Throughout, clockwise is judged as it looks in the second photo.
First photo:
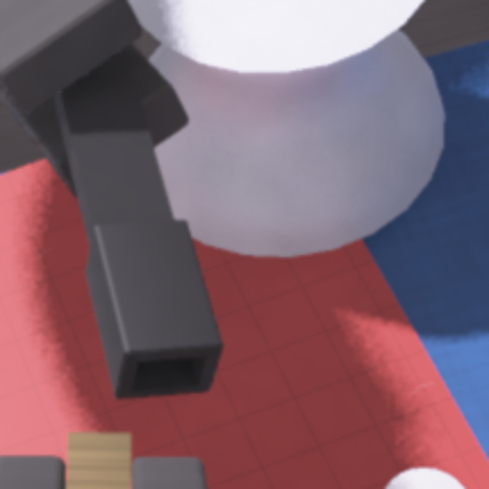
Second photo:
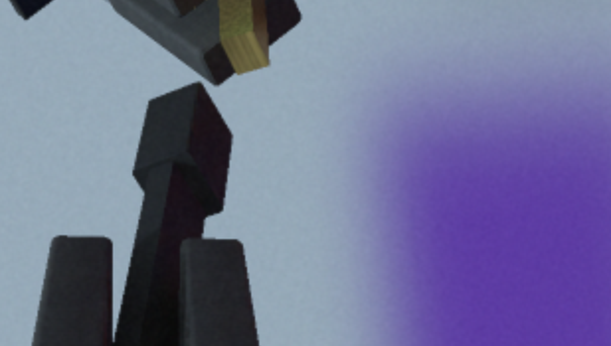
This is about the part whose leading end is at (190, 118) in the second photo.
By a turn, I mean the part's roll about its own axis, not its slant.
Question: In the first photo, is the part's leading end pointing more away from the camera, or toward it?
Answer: toward

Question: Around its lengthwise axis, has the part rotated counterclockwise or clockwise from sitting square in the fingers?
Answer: counterclockwise
